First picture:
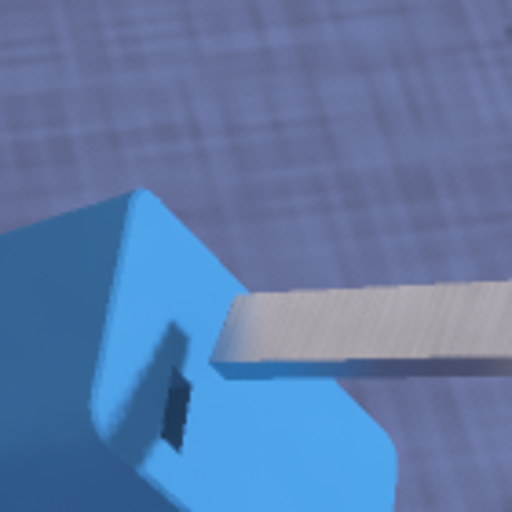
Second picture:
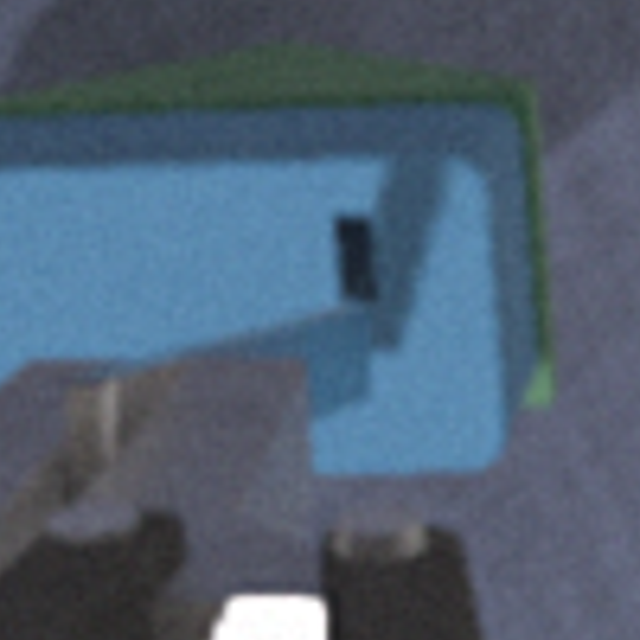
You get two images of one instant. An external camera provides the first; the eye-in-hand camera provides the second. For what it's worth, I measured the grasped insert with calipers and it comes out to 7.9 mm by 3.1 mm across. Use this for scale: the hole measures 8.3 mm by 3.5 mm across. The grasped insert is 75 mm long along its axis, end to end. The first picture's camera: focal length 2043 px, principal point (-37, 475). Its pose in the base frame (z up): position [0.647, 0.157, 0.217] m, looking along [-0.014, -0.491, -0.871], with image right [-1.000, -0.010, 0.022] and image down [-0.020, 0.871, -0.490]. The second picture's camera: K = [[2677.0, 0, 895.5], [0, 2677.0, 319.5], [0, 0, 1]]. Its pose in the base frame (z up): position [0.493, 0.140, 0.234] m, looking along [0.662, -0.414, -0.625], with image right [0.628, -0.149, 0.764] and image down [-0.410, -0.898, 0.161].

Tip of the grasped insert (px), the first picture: (225, 337)
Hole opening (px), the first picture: (176, 410)
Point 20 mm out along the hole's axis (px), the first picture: (358, 366)
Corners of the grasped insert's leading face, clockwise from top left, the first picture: (231, 302), (242, 314), (219, 372), (208, 360)
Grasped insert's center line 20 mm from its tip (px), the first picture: (401, 331)
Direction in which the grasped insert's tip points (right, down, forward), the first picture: [-0.71, -0.02, 0.71]
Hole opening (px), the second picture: (355, 258)
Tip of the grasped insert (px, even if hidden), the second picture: (355, 351)
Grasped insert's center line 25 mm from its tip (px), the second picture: (286, 374)
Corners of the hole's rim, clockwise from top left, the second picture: (331, 214), (370, 213), (378, 302), (340, 303)
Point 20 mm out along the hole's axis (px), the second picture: (308, 323)
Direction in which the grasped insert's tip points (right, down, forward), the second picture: [0.02, -0.06, 1.00]
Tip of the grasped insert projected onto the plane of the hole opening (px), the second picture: (365, 335)
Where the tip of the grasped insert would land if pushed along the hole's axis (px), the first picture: (185, 347)

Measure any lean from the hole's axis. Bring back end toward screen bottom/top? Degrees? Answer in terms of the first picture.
Toward screen top, 10°

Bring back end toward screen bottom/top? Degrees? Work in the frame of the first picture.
Toward screen top, 10°

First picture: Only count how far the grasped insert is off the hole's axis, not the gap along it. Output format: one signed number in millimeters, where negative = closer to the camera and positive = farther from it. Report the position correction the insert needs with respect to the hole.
-4.3

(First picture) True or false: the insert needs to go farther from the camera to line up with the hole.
False

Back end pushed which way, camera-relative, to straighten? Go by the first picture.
Away from the camera.

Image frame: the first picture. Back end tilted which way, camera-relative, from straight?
Toward the camera.

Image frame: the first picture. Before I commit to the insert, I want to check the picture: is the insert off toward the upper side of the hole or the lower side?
It's off toward the upper side in the picture.

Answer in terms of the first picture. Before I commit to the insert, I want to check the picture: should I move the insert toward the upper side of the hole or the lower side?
Move it toward the lower side in the picture.

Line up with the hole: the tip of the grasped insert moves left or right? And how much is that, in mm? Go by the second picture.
0.5 mm left

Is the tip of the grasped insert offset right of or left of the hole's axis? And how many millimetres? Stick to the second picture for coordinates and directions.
0.5 mm right
